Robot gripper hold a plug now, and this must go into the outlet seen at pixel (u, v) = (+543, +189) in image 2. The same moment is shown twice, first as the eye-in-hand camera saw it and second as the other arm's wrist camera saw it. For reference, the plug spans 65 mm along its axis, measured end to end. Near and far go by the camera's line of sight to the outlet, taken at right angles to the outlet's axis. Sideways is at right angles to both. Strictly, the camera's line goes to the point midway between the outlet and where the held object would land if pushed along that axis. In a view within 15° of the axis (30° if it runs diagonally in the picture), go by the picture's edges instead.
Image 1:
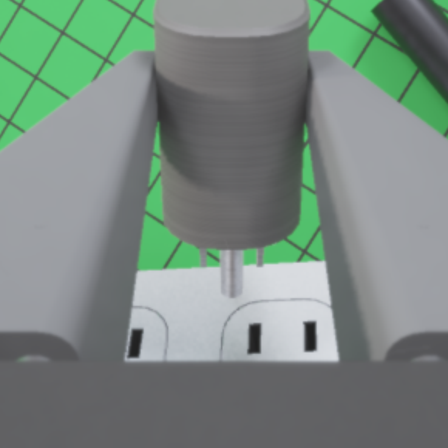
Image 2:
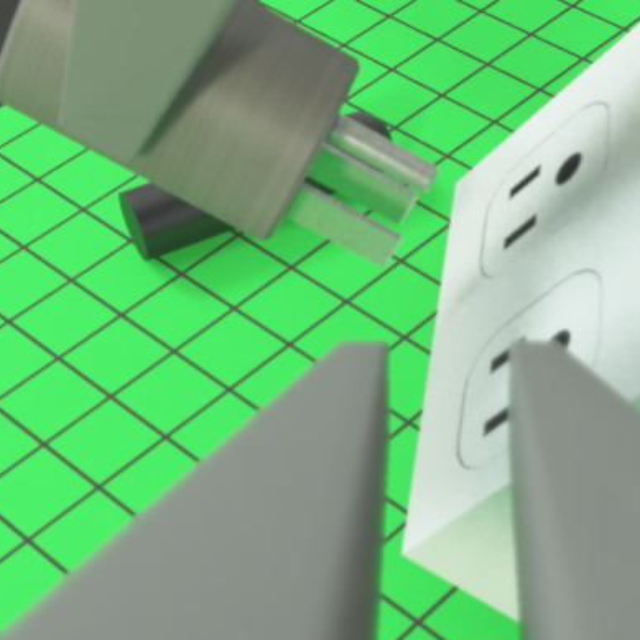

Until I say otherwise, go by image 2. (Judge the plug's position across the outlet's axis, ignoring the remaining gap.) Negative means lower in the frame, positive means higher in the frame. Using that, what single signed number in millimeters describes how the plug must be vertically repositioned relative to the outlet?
+14.3 mm

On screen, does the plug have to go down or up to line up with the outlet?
Up

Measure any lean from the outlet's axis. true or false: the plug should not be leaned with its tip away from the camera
false

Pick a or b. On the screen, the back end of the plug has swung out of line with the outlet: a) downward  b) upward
a

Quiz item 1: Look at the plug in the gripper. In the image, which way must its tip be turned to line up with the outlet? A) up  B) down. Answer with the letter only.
B

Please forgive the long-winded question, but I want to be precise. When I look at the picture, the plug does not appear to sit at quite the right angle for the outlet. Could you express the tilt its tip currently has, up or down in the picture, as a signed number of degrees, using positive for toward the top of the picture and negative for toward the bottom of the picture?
+7°
